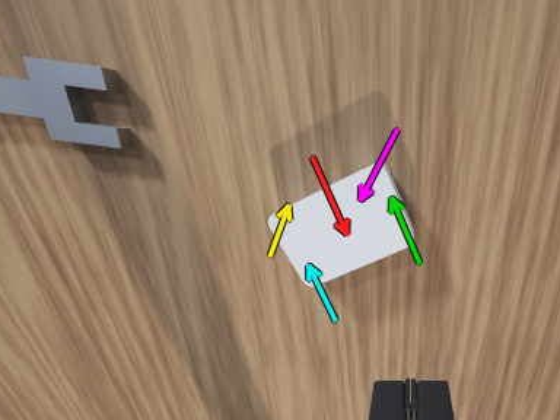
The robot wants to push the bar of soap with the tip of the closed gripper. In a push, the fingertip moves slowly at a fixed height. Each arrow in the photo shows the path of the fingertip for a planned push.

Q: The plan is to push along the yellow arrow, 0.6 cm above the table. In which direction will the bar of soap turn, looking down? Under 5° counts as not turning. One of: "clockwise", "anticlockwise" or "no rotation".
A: clockwise
